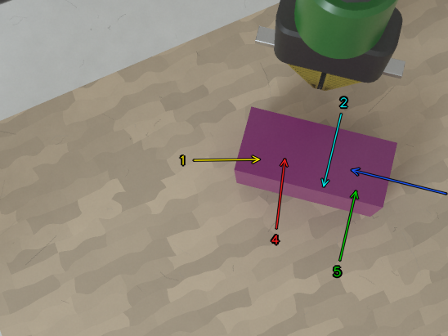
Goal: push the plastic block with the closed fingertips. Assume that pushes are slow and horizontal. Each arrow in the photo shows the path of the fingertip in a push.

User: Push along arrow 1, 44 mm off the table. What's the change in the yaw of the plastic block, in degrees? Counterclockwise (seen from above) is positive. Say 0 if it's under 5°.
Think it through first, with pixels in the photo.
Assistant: The push goes from [193, 160] to [259, 159].
In the photo, it goes mostly right.
The center of mass is at [313, 163]. Projected to the push's height, it's at [315, 158].
The push's line passes through the center of mass.
Pushing right, through the center of mass, slides it with almost no turn.
Answer: 0
